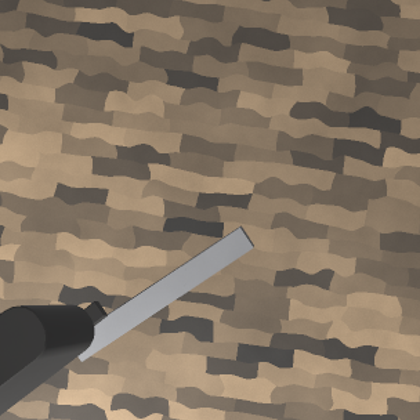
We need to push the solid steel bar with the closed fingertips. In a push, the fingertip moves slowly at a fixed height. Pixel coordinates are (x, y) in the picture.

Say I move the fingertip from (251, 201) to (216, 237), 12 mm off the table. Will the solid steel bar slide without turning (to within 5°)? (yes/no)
yes
